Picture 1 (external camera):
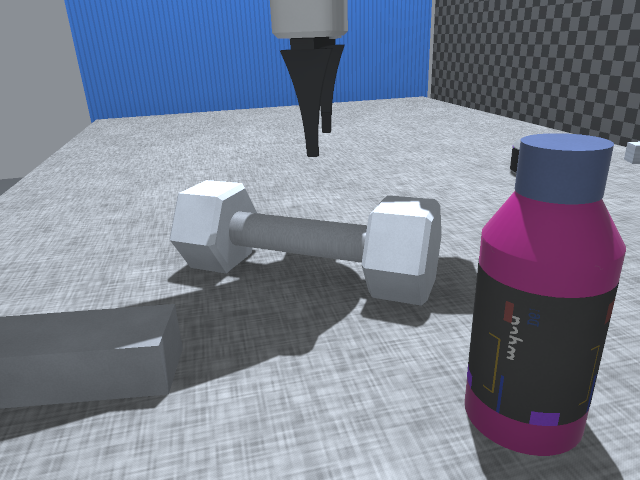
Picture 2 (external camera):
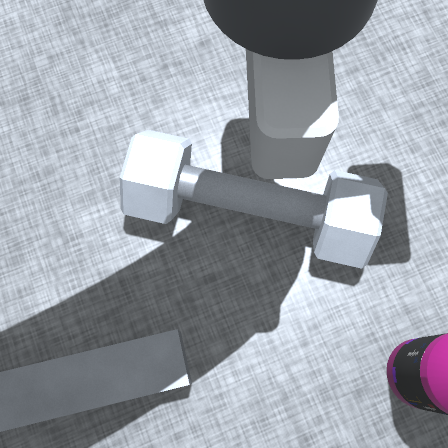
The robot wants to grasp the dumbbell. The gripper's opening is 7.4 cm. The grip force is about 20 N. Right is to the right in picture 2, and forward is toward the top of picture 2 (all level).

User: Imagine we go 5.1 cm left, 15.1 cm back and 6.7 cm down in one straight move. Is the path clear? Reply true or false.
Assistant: true
